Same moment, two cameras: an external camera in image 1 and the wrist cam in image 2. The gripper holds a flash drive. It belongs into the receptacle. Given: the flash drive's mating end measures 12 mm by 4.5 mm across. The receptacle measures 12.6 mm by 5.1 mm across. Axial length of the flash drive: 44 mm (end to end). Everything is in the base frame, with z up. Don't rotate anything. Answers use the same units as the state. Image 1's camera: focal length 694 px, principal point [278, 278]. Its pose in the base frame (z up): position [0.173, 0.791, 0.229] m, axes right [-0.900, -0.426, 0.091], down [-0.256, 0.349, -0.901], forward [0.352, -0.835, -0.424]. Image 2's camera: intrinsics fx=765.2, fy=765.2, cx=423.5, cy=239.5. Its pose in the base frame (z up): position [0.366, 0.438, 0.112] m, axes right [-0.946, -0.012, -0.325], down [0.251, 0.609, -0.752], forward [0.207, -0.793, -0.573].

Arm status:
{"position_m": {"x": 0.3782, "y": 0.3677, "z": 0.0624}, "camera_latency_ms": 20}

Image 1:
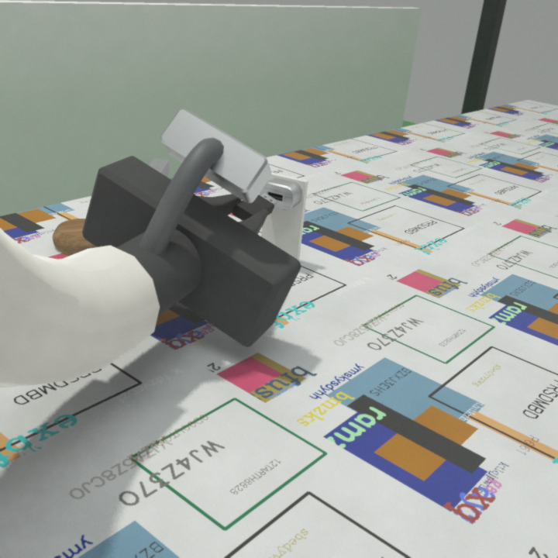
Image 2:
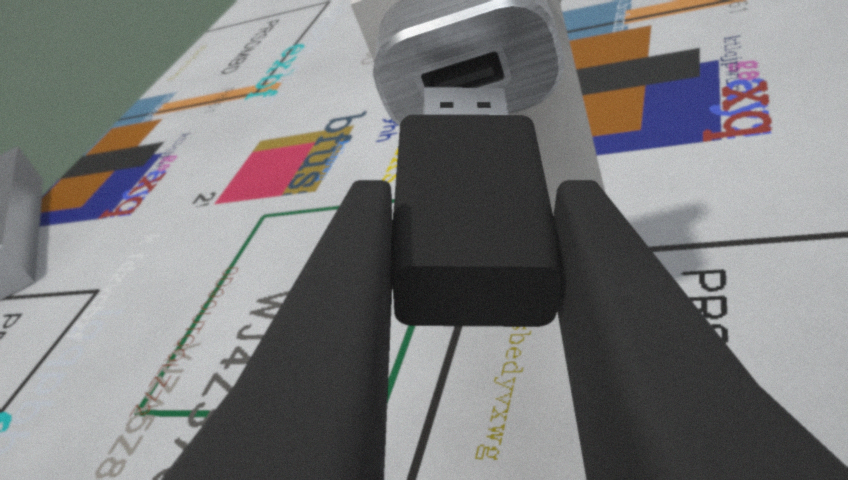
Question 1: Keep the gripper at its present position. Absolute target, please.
{"x": 0.3782, "y": 0.3677, "z": 0.0624}
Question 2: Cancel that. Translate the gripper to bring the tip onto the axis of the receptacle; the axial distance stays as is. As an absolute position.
{"x": 0.3781, "y": 0.3677, "z": 0.0624}
